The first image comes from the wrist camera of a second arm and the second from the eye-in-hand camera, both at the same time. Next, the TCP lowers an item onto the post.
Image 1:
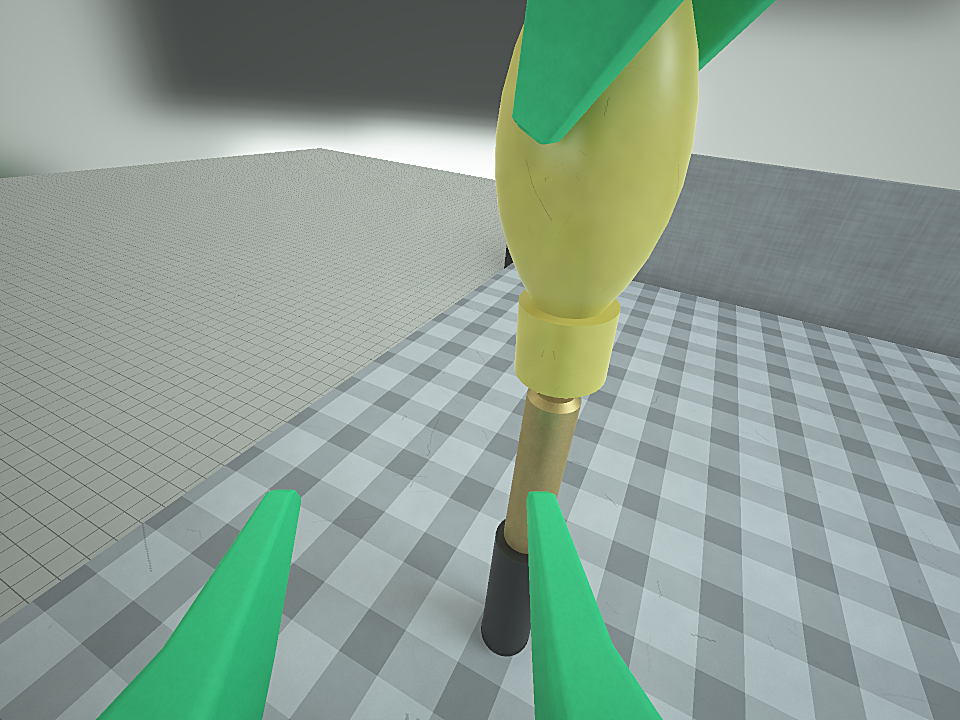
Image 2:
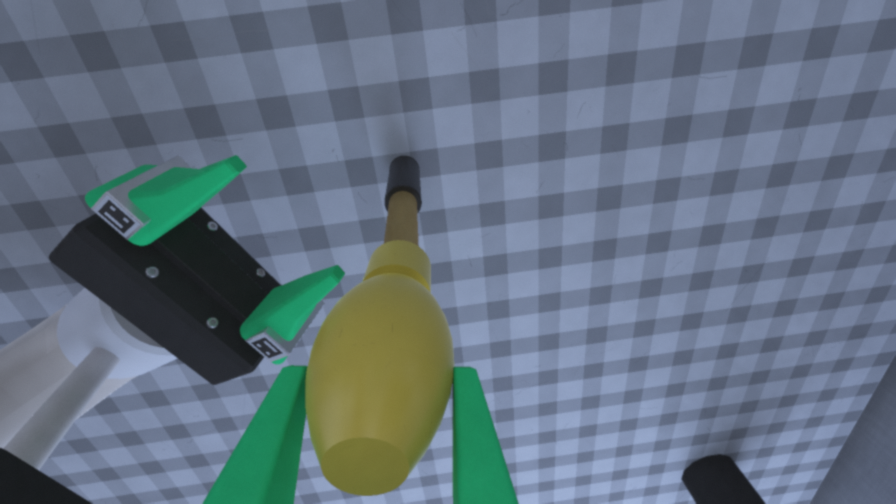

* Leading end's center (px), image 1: [559, 370]
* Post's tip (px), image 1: [555, 390]
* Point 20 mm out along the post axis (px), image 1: [568, 328]
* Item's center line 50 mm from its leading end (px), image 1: [585, 177]
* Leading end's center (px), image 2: [400, 268]
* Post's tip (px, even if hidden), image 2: [400, 260]
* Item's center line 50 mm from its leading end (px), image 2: [386, 349]
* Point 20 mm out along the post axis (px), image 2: [399, 286]
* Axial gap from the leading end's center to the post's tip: 6.9 mm
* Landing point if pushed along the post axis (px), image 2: [400, 260]
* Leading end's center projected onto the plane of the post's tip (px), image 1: [555, 390]

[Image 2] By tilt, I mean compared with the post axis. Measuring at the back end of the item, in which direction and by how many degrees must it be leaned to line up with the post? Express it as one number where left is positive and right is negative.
-3.4°

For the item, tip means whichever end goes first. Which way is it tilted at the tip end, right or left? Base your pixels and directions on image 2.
right

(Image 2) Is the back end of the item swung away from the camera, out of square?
No

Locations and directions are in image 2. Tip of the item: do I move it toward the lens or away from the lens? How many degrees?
Toward the lens, 2.2°

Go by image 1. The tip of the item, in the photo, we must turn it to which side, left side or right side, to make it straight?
left

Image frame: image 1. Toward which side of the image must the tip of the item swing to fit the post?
Left

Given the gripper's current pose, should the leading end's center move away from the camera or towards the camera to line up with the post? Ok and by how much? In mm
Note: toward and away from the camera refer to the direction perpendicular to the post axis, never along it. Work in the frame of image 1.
0.0 mm
